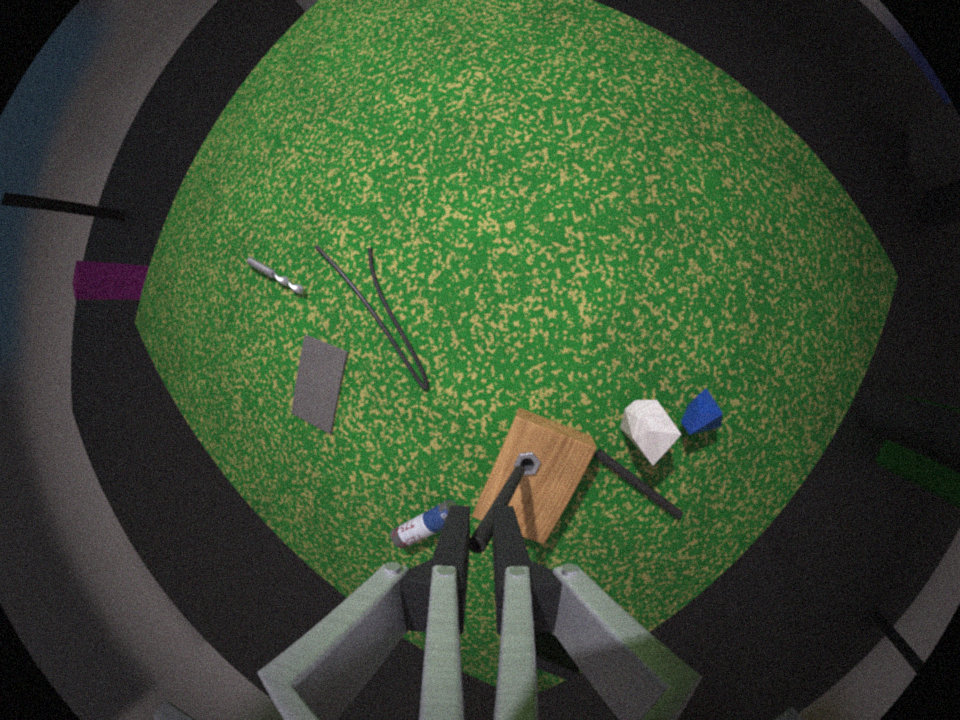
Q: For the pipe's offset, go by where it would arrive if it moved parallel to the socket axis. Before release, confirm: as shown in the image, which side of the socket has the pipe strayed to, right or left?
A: Left
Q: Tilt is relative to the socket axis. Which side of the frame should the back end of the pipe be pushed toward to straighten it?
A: Right
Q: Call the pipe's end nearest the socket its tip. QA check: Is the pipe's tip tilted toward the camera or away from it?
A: The tip is tilted 6° away from the camera.
